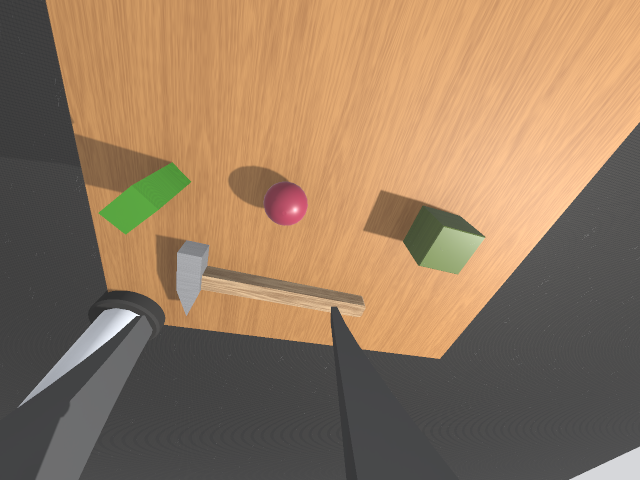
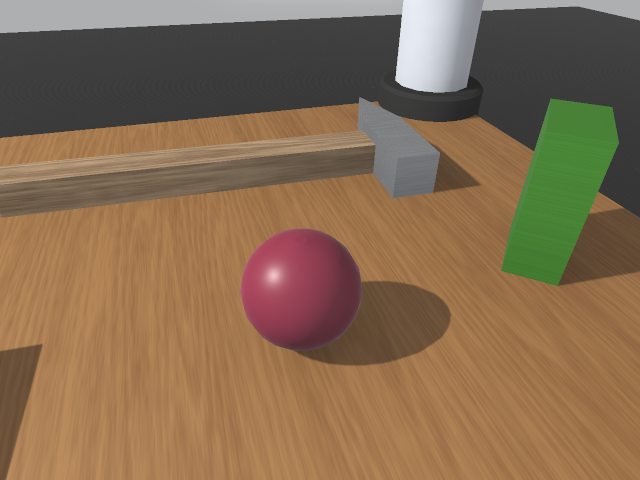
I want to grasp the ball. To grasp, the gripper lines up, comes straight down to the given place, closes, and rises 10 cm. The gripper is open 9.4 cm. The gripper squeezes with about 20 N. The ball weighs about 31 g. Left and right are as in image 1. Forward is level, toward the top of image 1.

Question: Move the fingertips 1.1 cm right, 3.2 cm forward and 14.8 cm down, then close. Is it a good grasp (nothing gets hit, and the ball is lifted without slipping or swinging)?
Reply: No
